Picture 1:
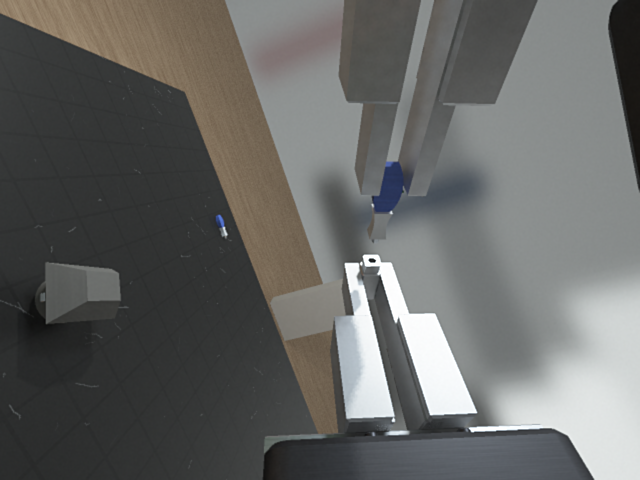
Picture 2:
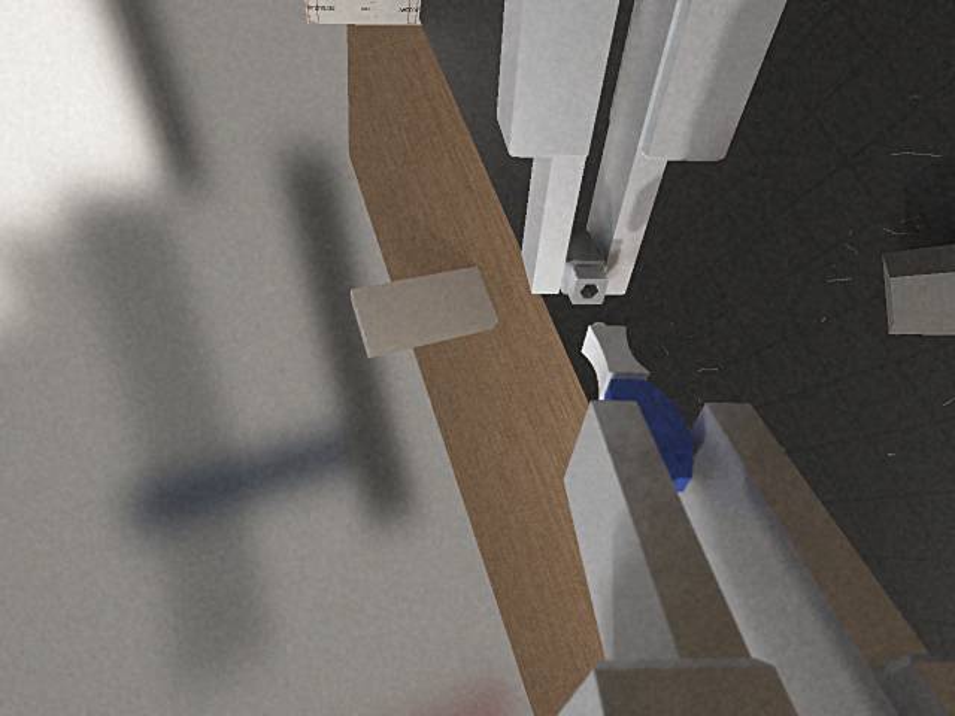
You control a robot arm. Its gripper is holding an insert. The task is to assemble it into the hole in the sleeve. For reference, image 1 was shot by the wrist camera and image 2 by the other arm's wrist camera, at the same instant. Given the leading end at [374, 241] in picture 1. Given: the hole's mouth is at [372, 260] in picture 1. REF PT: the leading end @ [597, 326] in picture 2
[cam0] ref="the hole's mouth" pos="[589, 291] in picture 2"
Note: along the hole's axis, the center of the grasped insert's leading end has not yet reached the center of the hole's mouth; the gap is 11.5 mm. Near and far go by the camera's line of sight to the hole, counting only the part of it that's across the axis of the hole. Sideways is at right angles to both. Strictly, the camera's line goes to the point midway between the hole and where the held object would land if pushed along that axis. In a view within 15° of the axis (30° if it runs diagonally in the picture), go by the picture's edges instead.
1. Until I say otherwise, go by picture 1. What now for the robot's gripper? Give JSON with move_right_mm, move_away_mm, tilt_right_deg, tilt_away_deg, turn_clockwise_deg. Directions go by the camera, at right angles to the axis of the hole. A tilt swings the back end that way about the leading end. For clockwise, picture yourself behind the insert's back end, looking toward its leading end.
{"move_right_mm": 0.8, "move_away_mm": -3.1, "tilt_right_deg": 0, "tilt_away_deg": 0, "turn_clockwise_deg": -2}
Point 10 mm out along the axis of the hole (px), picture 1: [375, 247]
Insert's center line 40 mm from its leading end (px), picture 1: [388, 177]
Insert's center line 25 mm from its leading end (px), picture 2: [628, 395]
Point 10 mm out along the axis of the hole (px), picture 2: [599, 312]
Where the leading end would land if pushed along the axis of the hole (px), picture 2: [586, 301]
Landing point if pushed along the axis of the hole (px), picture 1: [371, 256]
